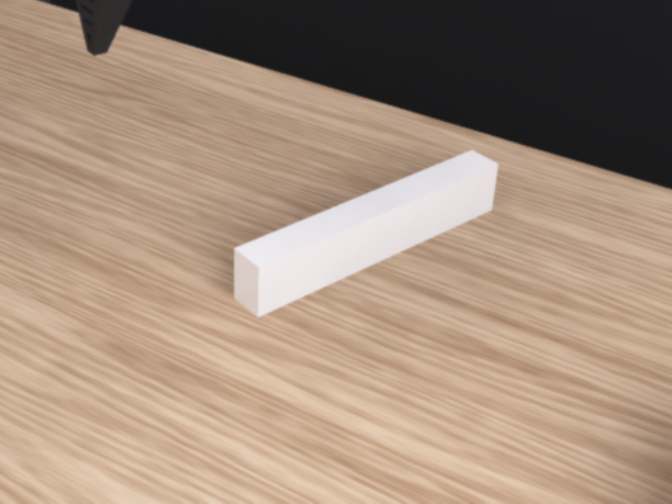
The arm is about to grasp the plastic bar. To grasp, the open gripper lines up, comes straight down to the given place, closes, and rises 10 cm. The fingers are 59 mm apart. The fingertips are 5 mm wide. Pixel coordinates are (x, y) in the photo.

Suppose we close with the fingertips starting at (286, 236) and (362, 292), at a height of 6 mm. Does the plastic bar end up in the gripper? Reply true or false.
true
